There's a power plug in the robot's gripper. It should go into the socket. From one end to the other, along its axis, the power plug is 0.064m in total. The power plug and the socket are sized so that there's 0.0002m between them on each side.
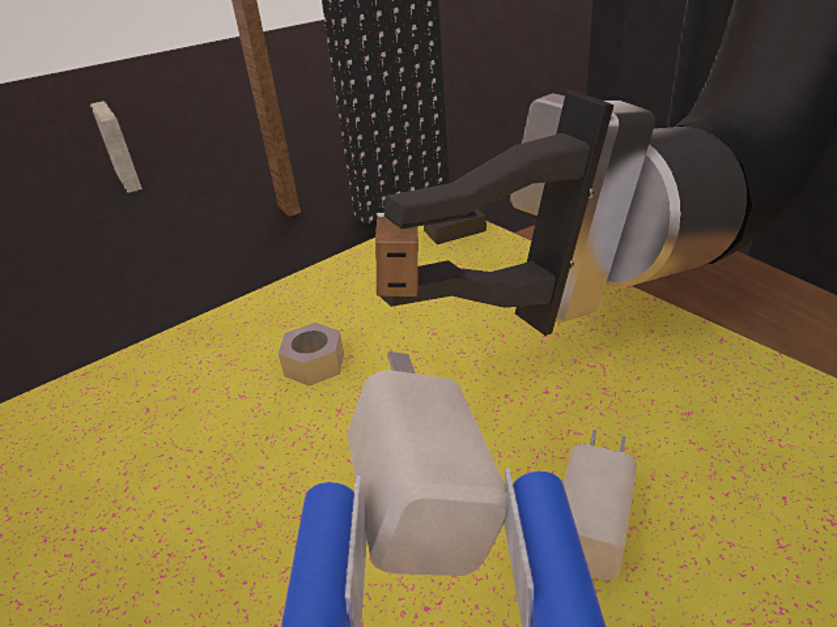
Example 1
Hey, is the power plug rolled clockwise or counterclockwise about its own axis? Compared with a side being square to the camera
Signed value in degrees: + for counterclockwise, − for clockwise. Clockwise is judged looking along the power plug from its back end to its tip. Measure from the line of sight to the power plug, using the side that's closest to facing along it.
-31
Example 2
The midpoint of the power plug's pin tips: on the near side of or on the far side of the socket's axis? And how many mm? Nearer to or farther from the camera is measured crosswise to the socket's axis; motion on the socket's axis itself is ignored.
4 mm to the far side
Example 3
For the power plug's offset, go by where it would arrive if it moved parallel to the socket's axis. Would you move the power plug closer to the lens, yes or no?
Yes
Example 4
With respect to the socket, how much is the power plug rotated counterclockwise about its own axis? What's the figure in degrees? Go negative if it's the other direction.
-18
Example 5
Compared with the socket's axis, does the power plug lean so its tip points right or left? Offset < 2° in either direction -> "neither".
left
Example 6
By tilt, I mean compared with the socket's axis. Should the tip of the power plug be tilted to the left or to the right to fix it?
The tip should be tilted to the right.
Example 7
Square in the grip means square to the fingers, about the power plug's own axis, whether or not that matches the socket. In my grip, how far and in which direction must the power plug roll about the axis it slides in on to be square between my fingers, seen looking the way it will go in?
21° counterclockwise
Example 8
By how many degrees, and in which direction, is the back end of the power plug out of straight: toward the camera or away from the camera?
5°, toward the camera
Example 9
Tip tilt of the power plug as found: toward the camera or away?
As found, the tip is tilted 5° away from the camera.
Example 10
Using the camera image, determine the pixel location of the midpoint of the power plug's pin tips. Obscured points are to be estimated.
[391, 371]
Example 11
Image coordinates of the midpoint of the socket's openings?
[396, 270]
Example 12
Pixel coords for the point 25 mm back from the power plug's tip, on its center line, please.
[408, 424]
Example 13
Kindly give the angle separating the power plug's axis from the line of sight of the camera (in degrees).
36
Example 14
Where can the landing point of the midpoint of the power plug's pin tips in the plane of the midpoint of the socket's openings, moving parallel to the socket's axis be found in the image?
[394, 280]
